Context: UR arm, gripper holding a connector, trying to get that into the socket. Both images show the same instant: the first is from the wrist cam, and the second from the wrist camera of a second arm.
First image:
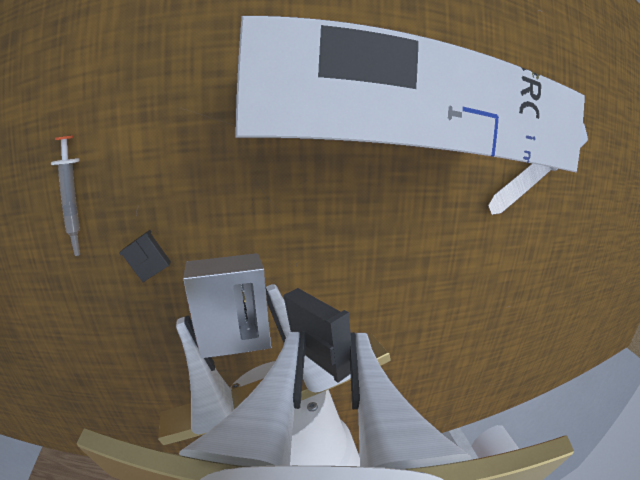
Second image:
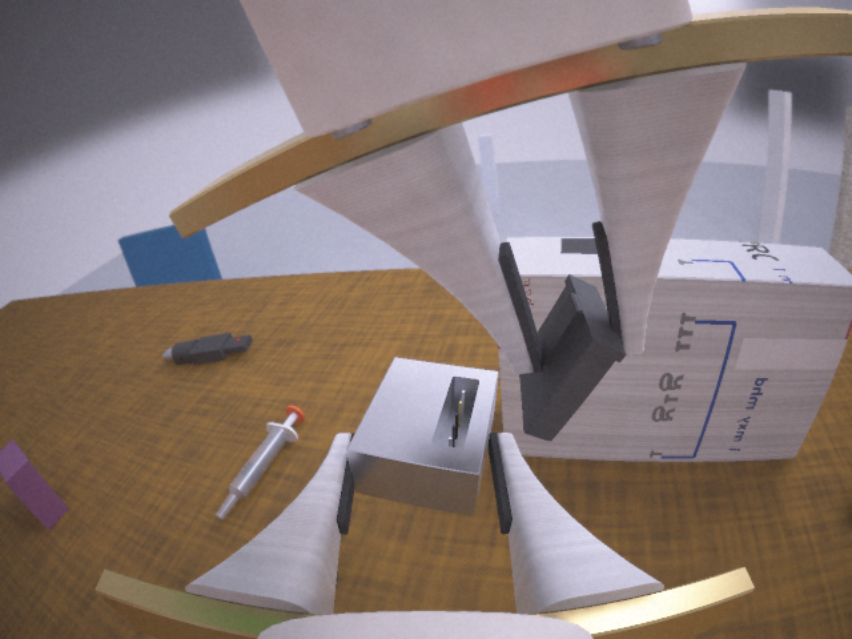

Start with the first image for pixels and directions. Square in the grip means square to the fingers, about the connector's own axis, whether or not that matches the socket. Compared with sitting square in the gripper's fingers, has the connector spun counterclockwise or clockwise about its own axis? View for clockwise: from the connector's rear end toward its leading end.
counterclockwise

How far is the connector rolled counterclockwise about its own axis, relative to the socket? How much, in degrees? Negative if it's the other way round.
+7

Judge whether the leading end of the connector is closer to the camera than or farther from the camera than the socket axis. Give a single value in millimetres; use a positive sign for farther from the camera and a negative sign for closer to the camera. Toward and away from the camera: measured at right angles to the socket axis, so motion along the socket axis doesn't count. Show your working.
The first image: leading end at (295,318), socket at (246,312)
The second image: leading end at (533,399), socket at (457,408)
Let g be the gap along the axis, d the offset away from the first image's camera, and s the offset to the right in the first image
s ≈ 16.5 mm
In the first image it looks 5.9 mm out along the axis: 0.52 g + 0.85 d - 0.11 s = 5.9
In the second image it looks 2.8 mm out along the axis: 0.74 g - 0.68 d + 0.04 s = 2.8
Solving: g = 7.2 mm, d = 4.7 mm
Final answer: +4.7

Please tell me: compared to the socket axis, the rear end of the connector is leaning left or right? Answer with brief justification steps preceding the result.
Leading end at (295,318)
20 mm back along its center line: (332,342)
If it were straight, that would be at (311,351)
The difference has a component of 22.6 px right
At about 3.12 px/mm, that's 22.6 / 3.12 = 7.2 mm
Its rear end leans asin(7.2 / 20) = 21° that way, so its leading end points left
Final answer: right
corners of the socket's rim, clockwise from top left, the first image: (233,284), (252,282), (259,337), (241,340)
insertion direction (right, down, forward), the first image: [-0.31, -0.31, 0.90]
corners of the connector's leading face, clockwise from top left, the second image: (517,361), (541,370), (551,443), (522,433)
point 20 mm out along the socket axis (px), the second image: (460,338)
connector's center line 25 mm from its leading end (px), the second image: (594,310)
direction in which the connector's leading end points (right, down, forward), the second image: [-0.35, 0.77, 0.53]
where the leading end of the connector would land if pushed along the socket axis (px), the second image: (528,422)
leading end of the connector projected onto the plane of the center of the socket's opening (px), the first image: (291,308)

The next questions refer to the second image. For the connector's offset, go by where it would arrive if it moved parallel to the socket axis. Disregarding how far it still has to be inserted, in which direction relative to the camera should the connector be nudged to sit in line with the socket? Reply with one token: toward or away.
away

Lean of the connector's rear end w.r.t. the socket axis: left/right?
right
